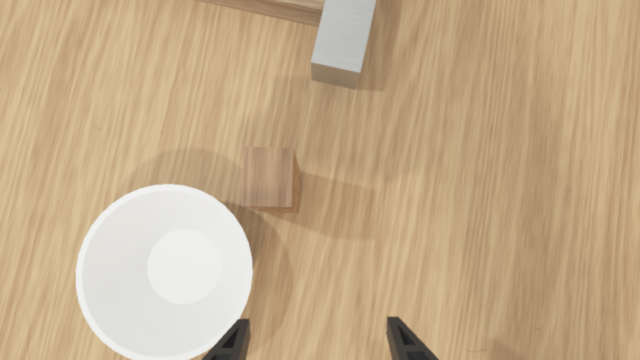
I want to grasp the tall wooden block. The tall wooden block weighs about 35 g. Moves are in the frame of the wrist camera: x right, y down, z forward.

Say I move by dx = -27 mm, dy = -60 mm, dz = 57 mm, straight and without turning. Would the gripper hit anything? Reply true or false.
false

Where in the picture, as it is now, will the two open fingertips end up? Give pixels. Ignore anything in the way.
[218, 179] and [320, 178]

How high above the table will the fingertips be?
56 mm
